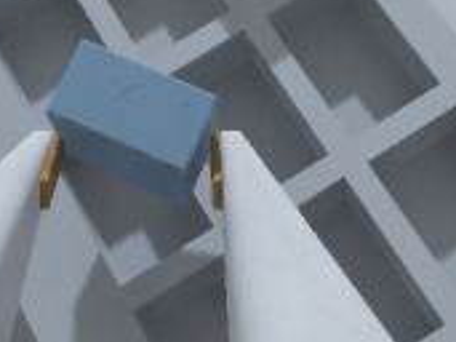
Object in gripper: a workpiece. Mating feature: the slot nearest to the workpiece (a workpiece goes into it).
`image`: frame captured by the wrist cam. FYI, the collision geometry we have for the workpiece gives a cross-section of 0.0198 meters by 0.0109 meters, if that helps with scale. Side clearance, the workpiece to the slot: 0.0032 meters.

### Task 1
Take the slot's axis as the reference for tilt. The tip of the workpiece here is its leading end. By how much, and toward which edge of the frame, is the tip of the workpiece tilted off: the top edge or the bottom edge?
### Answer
5.8° toward the top edge

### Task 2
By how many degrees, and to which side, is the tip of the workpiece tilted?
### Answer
8.9° to the left

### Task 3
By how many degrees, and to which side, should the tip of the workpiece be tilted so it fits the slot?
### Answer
8.9° to the right

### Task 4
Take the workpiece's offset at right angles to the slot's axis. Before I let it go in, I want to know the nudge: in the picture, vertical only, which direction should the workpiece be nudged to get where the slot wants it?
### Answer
Down

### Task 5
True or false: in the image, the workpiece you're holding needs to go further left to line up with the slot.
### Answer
True

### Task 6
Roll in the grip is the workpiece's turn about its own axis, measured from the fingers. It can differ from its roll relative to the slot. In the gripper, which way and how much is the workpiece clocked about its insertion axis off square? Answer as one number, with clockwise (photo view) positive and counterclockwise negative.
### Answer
23.7°

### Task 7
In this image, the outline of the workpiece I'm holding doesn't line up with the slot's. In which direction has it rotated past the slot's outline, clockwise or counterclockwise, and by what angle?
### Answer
Counterclockwise, 35.7°.
